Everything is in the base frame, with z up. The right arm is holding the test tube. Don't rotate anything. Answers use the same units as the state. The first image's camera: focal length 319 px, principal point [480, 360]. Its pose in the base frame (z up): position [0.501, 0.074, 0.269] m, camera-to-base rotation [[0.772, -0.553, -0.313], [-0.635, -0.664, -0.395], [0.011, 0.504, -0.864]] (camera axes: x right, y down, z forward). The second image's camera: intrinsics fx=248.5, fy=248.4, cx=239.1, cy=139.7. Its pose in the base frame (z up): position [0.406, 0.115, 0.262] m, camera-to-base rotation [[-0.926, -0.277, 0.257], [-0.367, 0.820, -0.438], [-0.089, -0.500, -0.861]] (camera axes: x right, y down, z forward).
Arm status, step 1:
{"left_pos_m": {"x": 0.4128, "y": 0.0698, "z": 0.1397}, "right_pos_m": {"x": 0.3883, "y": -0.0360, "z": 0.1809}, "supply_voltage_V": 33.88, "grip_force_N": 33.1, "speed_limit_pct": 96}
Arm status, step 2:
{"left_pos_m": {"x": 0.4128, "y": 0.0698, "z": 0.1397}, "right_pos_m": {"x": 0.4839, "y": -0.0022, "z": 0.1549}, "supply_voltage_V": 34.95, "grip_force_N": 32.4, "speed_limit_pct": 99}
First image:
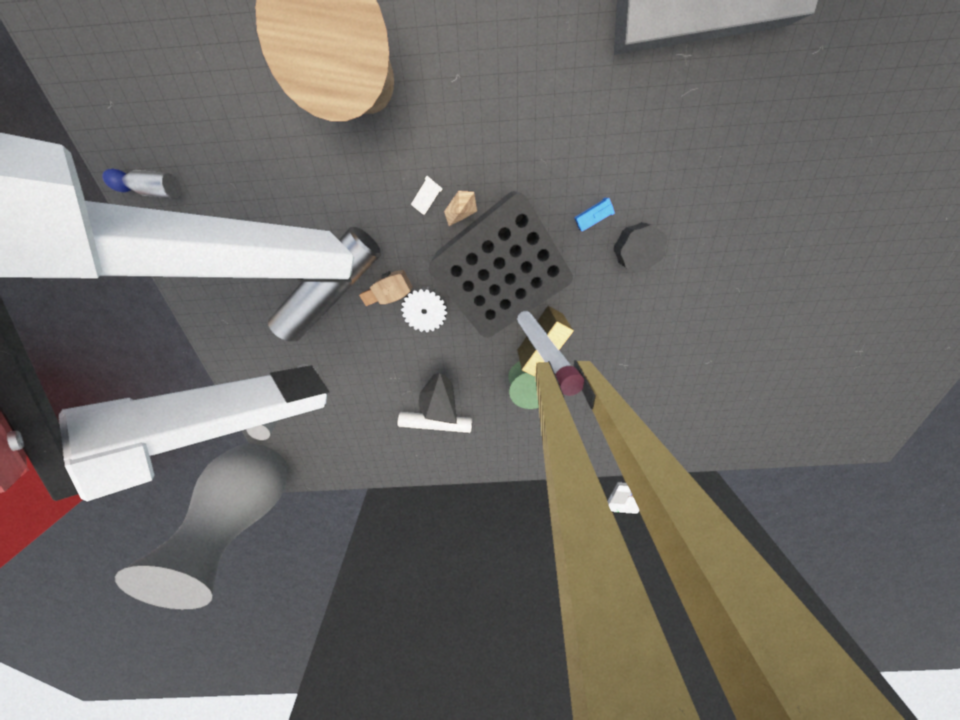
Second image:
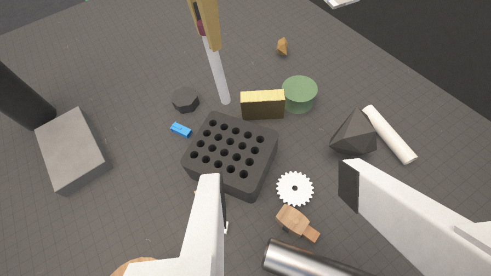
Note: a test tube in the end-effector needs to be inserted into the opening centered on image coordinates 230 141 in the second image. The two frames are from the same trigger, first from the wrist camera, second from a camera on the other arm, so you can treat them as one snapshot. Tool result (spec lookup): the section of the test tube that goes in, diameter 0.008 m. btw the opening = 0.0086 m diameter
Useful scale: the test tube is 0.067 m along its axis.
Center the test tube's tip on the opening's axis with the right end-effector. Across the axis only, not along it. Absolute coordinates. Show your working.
Now at {"x": 0.4839, "y": -0.0022, "z": 0.1549}
Move by {"x": 0.0014, "y": 0.0061, "z": 0.0000}
x: 0.4839 + 0.0014 = 0.4853
y: -0.0022 + 0.0061 = 0.0039
z: 0.1549 + 0.0000 = 0.1549
Final answer: {"x": 0.4853, "y": 0.0039, "z": 0.1549}
